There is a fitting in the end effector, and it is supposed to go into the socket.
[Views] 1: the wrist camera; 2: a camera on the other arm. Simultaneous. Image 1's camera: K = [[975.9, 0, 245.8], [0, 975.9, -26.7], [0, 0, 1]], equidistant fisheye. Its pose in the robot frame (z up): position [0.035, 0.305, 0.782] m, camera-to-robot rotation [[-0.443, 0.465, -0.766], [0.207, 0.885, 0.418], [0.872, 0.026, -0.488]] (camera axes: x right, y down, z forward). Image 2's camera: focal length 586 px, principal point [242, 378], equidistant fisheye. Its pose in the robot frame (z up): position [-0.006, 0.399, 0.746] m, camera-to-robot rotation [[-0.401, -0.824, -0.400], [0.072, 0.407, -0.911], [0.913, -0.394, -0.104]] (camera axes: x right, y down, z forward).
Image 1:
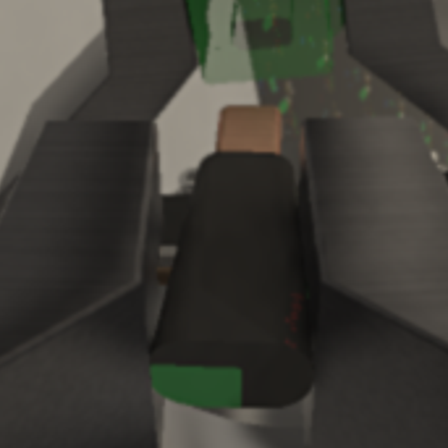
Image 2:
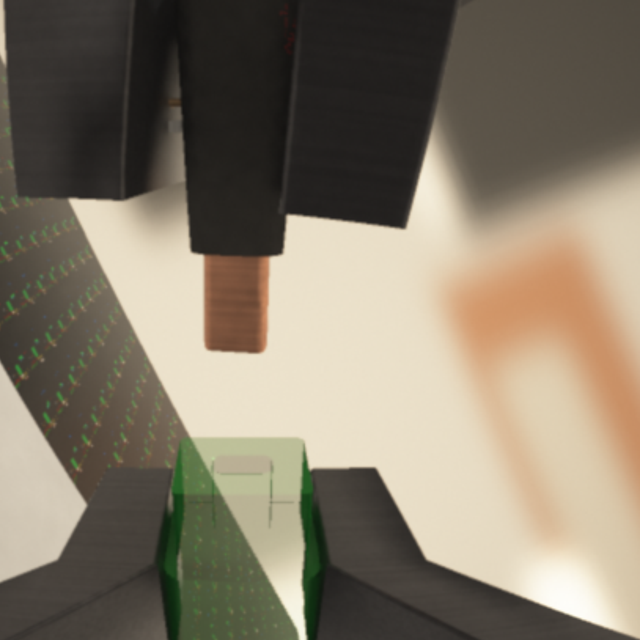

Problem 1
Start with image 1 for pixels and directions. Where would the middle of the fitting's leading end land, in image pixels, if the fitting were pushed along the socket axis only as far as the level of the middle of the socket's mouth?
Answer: [257, 45]
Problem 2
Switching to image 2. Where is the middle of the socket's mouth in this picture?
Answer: [242, 463]
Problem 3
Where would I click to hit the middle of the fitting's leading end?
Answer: [235, 347]
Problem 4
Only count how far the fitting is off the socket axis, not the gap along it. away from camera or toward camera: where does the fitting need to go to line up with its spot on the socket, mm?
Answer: away from camera, 1 mm
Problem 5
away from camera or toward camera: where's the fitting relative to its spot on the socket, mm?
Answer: toward camera, 1 mm
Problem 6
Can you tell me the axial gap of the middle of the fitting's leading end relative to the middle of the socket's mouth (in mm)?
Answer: 13
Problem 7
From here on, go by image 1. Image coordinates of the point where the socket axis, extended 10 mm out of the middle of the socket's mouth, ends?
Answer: [256, 89]
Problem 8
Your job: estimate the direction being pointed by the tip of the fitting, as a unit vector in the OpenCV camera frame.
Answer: [0.05, -0.41, 0.91]
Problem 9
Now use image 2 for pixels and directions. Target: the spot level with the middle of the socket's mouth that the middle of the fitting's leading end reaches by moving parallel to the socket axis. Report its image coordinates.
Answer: [236, 470]
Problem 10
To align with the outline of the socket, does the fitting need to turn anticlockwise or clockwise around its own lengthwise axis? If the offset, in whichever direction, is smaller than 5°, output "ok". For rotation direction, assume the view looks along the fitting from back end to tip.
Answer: anticlockwise
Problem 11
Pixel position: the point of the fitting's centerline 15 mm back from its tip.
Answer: [237, 173]
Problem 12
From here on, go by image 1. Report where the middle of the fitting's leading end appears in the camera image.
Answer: [250, 118]
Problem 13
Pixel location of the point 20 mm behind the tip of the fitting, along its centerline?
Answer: [238, 270]
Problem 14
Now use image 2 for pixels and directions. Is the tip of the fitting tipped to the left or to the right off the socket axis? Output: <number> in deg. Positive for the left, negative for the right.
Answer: 1
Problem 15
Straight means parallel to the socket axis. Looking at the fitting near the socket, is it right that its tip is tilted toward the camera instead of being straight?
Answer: Yes
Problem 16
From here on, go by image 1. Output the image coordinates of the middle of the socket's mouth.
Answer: [261, 34]
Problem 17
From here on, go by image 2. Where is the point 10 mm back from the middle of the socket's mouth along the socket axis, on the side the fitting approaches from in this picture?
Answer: [242, 370]
